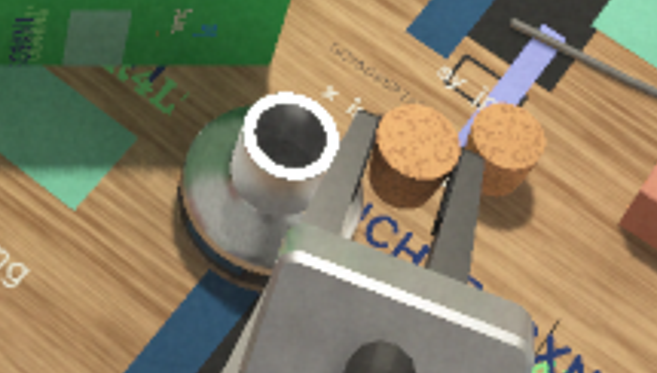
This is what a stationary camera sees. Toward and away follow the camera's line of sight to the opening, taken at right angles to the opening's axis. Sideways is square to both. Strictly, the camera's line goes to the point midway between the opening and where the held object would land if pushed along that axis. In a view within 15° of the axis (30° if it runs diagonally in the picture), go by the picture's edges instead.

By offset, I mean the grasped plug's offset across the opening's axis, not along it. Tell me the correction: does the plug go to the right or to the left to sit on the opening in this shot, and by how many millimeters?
To the left, 33.5 millimeters

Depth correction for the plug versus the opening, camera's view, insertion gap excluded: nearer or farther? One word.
farther
